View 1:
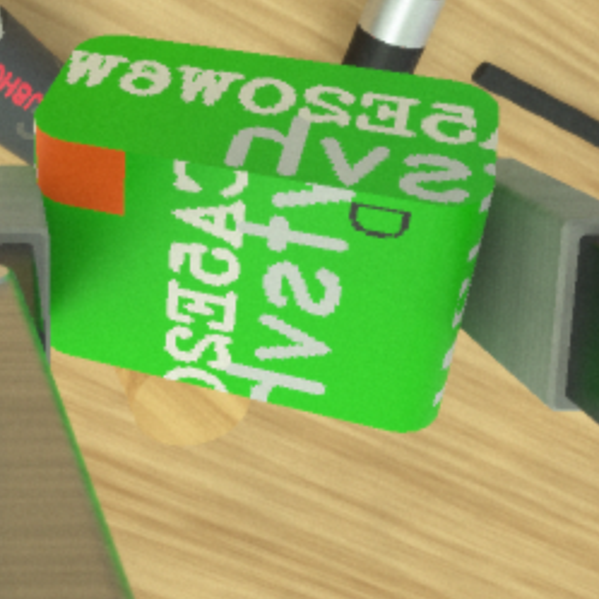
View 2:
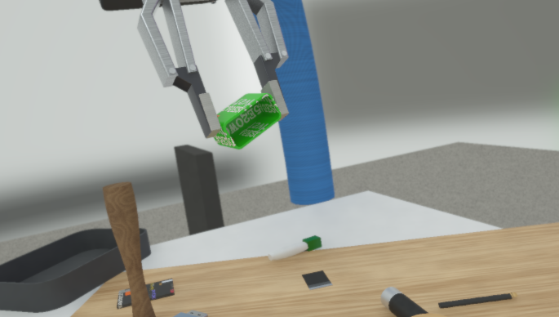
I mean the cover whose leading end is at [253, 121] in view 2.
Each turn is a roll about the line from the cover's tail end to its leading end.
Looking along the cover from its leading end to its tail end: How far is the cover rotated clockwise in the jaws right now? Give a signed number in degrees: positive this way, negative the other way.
-22
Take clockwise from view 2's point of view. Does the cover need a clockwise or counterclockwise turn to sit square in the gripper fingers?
Clockwise
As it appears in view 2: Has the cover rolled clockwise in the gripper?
No
